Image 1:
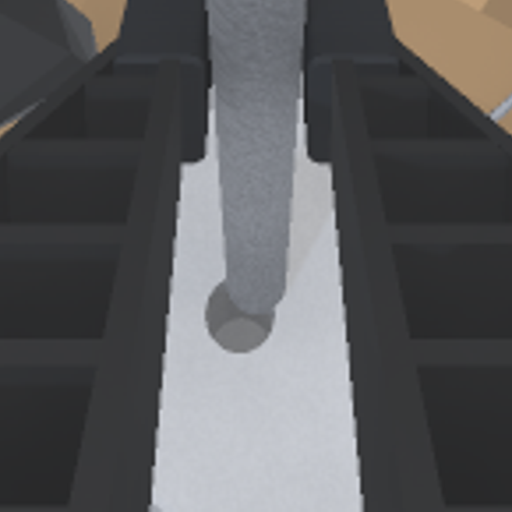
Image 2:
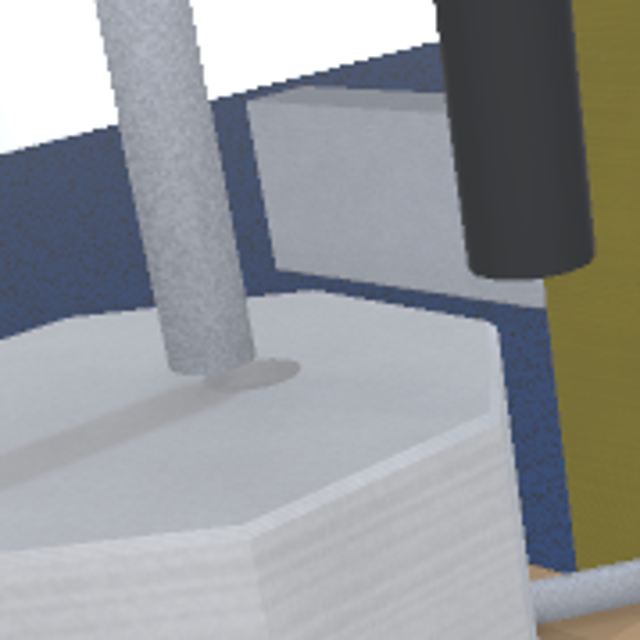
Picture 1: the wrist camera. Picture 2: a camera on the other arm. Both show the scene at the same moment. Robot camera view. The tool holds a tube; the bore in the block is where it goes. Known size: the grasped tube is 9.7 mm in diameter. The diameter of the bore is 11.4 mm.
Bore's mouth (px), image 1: (240, 313)
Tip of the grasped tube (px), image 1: (256, 281)
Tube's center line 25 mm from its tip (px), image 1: (256, 232)
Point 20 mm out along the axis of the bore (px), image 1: (239, 278)
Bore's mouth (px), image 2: (251, 374)
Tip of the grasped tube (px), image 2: (212, 360)
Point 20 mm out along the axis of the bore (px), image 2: (218, 202)
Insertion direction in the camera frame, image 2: [0.09, 0.90, 0.42]
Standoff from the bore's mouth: 3 mm
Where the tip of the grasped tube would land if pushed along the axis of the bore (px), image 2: (218, 387)
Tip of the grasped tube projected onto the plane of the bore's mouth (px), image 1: (256, 287)
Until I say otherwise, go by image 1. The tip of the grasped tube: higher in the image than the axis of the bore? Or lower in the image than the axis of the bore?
Higher
